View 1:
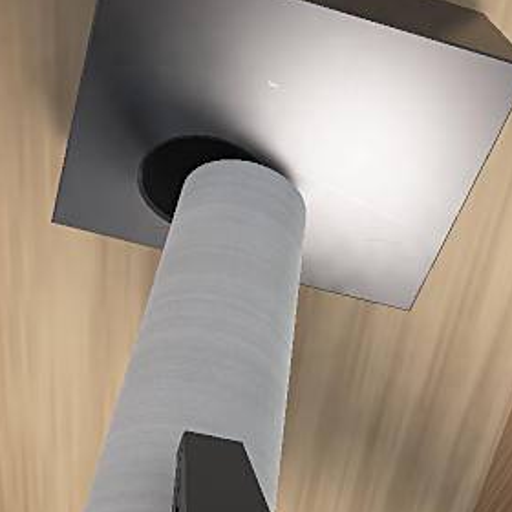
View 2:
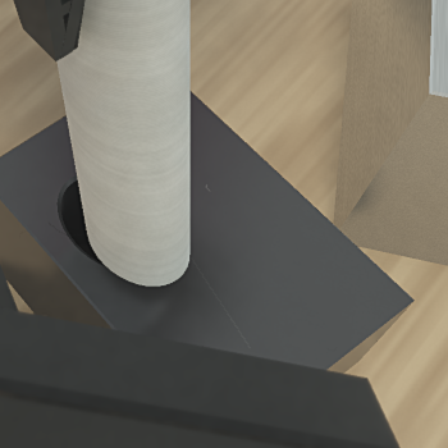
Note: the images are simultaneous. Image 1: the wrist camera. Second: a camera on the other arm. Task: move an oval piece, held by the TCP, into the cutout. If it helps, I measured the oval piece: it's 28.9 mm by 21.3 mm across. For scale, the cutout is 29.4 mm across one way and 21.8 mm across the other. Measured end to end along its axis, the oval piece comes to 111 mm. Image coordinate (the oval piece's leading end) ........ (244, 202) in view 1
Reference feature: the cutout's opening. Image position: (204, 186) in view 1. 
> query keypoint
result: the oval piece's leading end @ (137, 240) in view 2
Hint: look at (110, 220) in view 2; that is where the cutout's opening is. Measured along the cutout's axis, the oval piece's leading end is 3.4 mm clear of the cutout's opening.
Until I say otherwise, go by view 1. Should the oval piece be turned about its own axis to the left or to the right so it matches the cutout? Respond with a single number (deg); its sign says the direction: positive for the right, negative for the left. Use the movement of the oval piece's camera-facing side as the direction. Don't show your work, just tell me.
1
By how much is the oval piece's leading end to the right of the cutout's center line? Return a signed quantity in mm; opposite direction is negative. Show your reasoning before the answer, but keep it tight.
Tip at (244, 202), cutout at (204, 186)
Gap along the axis ≈ 3.4 mm
Pushed straight in, it lands at (243, 196)
Its miss has a component of 38.6 px to the right
Scale that way ≈ 4.35 px/mm
Offset = 38.6 / 4.35 = 8.9 mm
Answer: 8.9
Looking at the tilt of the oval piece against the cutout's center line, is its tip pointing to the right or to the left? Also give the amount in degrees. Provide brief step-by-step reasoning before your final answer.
Tip at (244, 202)
50 mm back along its center line: (216, 340)
If it were straight, that would be at (257, 322)
The difference has a component of 42.2 px to the left
At about 5.37 px/mm, that's 42.2 / 5.37 = 7.9 mm
Its tail end leans asin(7.9 / 50) = 9° that way, so its tip points to the right
Answer: 9 degrees right
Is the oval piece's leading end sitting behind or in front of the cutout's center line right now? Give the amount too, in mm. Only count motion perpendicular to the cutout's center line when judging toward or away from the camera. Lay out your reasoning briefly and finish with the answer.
View 1: tip at (244, 202), cutout at (204, 186)
View 2: tip at (137, 240), cutout at (110, 220)
Let g be the gap along the axis, d the offset away from view 1's camera, and s the offset to the right in view 1
s ≈ 8.9 mm
In view 1 it looks 4.0 mm out along the axis: 0.42 g + 0.91 d - 0.05 s = 4.0
In view 2 it looks -3.3 mm out along the axis: 0.49 g - 0.83 d - 0.26 s = -3.3
Solving: g = 3.5 mm, d = 3.3 mm
Answer: 3.3 mm behind
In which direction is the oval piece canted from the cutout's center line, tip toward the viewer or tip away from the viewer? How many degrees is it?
5 degrees toward
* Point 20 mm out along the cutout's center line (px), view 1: (205, 226)
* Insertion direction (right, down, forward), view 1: [0.00, -0.61, 0.79]
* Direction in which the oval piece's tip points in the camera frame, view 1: [0.15, -0.68, 0.72]
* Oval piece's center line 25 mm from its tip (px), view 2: (132, 189)
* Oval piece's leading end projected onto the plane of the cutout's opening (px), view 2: (135, 246)
